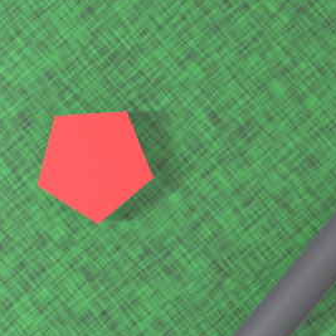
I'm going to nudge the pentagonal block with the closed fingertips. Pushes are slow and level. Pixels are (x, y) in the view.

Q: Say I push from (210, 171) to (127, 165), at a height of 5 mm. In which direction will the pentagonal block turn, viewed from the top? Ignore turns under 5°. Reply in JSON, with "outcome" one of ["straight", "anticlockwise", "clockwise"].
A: {"outcome": "straight"}
